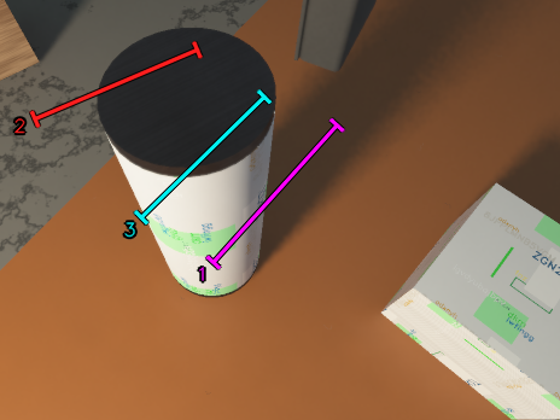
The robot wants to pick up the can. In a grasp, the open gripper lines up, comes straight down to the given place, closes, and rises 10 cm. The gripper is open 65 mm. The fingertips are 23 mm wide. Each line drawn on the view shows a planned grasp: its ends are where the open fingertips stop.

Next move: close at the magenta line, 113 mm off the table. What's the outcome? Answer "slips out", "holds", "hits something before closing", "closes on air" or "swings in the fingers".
slips out
